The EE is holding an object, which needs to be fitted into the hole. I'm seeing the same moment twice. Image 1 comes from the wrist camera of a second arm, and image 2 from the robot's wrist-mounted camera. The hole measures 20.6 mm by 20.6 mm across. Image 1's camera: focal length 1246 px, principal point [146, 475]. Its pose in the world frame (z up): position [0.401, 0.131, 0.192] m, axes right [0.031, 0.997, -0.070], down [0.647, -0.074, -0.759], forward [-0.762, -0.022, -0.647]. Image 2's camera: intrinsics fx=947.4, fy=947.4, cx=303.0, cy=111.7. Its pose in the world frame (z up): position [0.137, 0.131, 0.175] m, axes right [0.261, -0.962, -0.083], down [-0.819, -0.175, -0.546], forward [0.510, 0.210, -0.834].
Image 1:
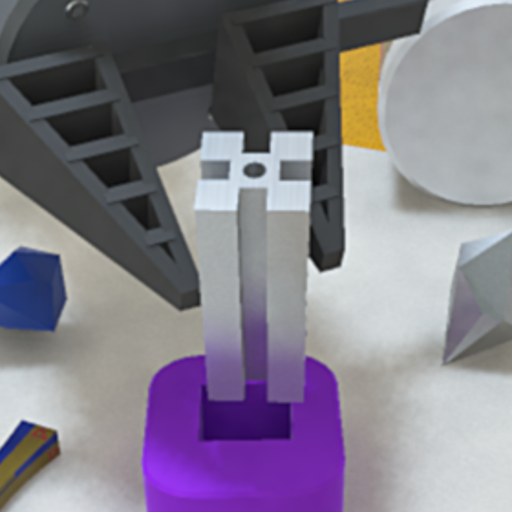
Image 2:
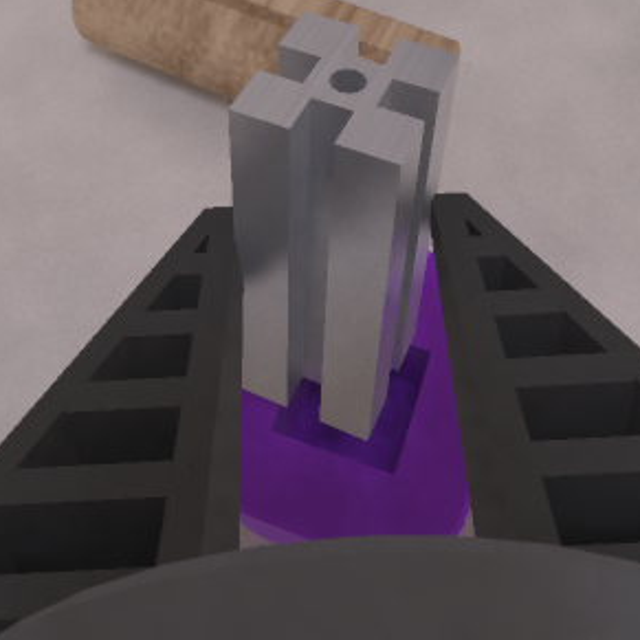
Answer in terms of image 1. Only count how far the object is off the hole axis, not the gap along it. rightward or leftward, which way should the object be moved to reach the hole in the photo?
leftward
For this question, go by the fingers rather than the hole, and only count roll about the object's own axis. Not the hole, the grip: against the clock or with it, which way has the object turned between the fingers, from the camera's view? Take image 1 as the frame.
with
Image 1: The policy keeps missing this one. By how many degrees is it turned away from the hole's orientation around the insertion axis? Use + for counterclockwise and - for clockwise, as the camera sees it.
-4°
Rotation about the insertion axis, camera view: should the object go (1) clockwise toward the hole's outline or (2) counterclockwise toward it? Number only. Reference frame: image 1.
2
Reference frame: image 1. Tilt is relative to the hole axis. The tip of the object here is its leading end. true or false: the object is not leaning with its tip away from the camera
false
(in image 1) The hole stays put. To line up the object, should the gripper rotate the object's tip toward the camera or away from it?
Rotate the tip 16° toward the camera.
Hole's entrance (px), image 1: [245, 411]
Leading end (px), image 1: [258, 364]
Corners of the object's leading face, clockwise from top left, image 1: [215, 327], [306, 329], [303, 402], [208, 399]
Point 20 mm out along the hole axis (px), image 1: [244, 336]
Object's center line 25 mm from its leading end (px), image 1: [256, 285]
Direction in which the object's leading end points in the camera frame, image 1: [0.09, 0.55, 0.83]
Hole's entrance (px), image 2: [352, 390]
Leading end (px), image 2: [330, 359]
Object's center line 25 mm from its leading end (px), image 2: [337, 254]
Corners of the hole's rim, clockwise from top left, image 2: [314, 313], [431, 351], [394, 475], [270, 430]
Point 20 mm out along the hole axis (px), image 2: [346, 348]
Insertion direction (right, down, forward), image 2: [0.08, 0.55, 0.83]
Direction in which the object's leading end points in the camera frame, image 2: [-0.02, 0.74, 0.67]
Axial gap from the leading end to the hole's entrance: 12.7 mm
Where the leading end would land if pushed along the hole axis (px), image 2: [335, 385]
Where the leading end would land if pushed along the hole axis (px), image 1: [258, 410]
